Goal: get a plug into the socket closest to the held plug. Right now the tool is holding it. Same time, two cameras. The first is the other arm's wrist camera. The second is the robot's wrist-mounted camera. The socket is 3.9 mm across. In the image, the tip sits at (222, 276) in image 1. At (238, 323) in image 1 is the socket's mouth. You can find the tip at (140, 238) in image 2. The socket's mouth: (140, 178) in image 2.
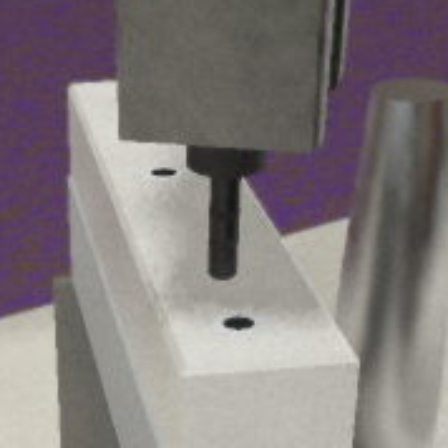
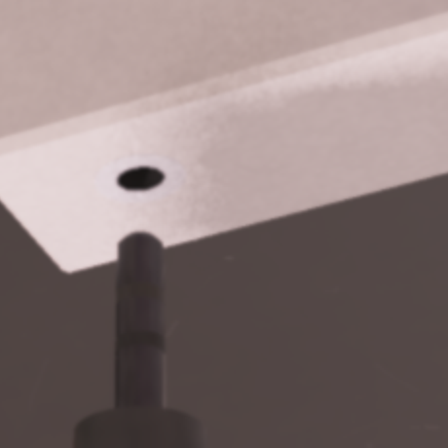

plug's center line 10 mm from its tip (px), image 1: (225, 196)
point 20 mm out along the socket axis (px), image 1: (244, 158)
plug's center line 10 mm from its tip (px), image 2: (140, 373)
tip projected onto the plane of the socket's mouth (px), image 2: (133, 164)
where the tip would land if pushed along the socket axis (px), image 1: (220, 324)

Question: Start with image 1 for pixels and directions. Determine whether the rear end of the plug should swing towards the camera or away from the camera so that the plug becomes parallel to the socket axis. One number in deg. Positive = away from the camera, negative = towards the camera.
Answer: 5

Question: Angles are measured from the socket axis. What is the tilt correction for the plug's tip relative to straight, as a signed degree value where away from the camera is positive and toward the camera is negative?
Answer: -5°

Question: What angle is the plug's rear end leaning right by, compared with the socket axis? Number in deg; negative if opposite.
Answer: 0
